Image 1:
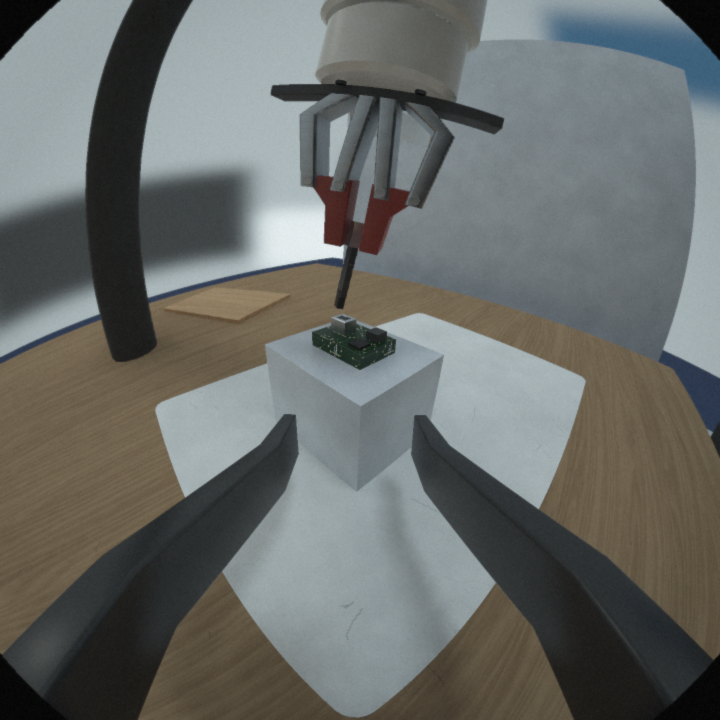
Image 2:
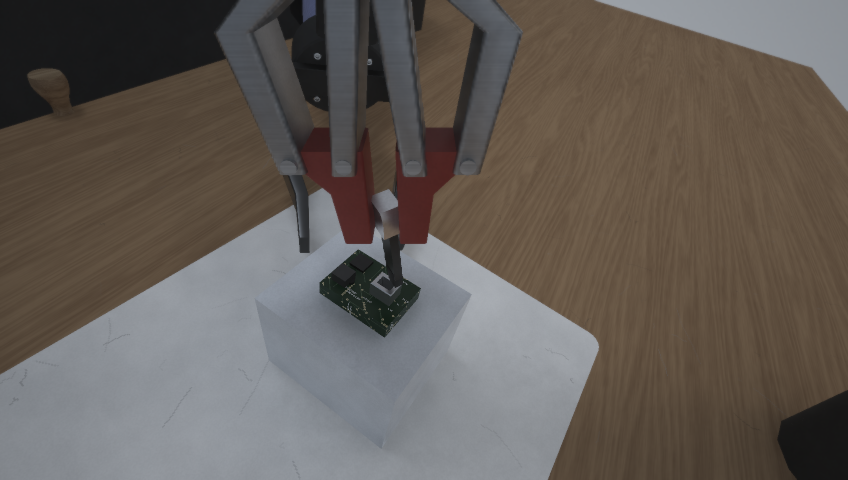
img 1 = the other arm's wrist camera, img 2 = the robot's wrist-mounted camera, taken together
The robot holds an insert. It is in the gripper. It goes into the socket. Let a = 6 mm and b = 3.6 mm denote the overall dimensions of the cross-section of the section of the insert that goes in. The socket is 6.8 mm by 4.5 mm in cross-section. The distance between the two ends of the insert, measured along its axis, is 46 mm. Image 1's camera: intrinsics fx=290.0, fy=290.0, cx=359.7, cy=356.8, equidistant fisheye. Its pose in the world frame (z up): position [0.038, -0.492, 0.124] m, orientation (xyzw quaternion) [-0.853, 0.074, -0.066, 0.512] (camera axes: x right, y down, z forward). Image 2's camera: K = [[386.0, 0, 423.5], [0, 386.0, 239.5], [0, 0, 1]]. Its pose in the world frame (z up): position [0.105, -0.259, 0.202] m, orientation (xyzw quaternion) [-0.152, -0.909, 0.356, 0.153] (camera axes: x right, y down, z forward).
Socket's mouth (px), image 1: (343, 317)
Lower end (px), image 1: (338, 307)
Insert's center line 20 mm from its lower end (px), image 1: (347, 270)
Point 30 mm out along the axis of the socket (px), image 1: (344, 261)
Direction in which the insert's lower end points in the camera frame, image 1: [-0.24, 0.87, 0.43]
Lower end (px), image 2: (395, 281)
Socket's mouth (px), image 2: (386, 283)
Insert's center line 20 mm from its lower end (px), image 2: (391, 250)
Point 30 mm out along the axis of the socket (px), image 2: (394, 233)
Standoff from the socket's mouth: 5 mm
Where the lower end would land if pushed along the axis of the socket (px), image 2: (394, 288)
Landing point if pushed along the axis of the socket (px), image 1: (338, 315)
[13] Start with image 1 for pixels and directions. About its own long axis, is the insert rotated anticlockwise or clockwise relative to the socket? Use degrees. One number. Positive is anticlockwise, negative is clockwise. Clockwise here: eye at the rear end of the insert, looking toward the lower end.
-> -28
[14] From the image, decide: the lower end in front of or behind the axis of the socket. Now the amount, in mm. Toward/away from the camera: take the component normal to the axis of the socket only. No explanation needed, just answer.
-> Behind, 3 mm
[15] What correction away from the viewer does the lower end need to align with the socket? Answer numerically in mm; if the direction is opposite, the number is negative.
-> -3
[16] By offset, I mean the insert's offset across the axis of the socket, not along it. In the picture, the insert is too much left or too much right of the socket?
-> Too much left
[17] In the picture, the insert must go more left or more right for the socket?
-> More right
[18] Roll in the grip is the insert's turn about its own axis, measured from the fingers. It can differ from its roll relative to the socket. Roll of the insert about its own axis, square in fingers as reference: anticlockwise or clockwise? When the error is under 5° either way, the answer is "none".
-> Anticlockwise
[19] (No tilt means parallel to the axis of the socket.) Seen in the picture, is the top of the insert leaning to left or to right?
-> right
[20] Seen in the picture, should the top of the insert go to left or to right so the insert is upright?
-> left
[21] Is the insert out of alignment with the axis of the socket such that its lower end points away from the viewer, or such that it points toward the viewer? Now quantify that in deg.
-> Toward, 1°
